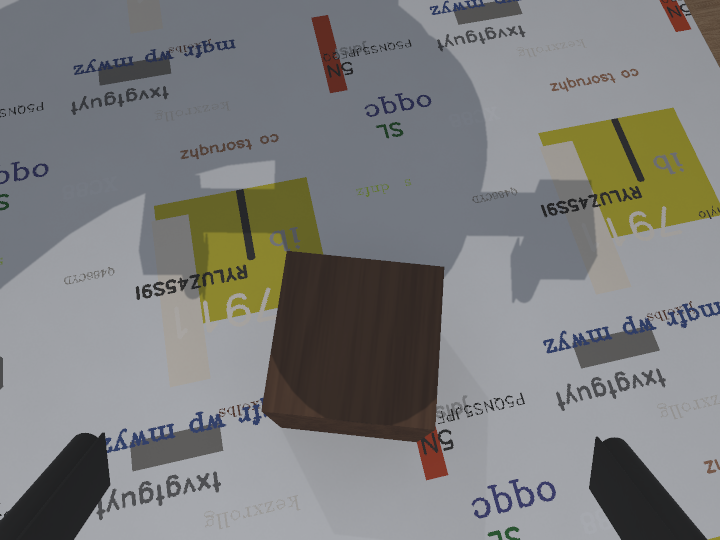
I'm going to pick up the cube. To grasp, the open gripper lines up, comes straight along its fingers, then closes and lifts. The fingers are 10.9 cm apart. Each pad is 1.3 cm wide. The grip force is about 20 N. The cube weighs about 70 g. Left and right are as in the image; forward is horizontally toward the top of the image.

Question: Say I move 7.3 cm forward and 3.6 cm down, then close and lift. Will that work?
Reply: No.
